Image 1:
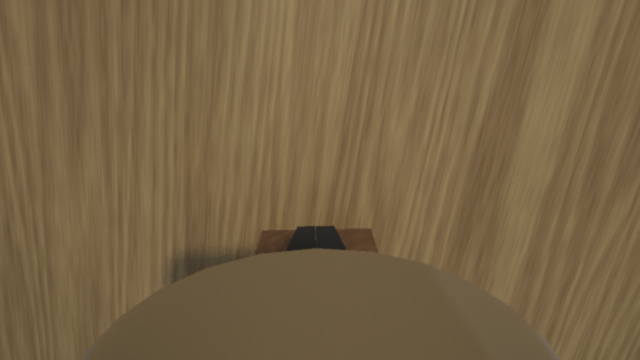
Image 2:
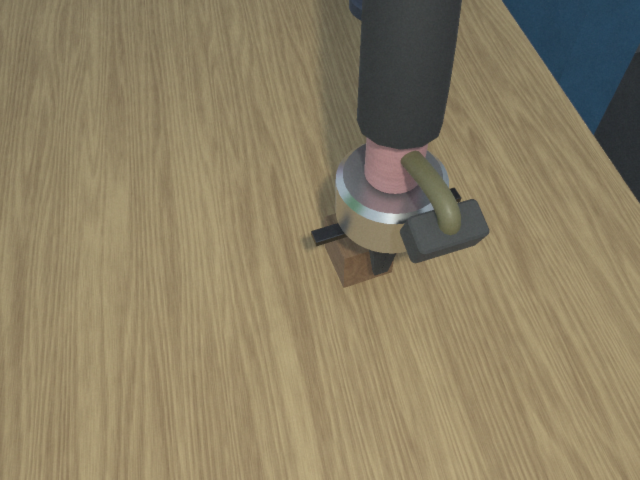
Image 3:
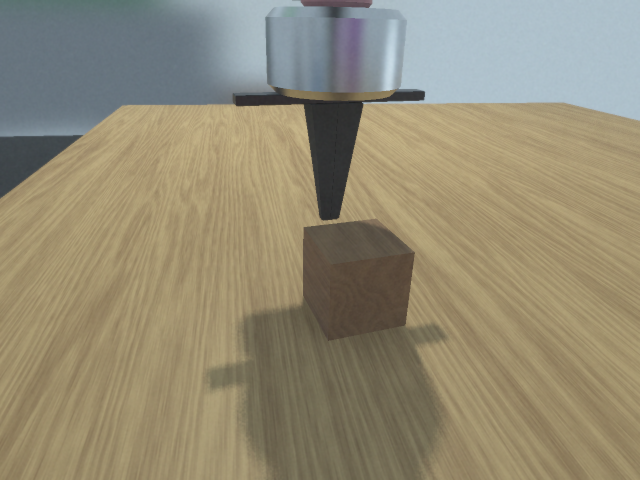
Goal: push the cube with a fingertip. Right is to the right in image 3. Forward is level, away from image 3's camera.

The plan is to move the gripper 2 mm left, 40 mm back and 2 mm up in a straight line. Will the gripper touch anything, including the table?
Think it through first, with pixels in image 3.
Path of the gripper's tip: (329, 219) to (326, 241)
Height above the table: 45 mm to 47 mm
After 21 mm, a finger hits the cube at (329, 224).
Answer: Yes.
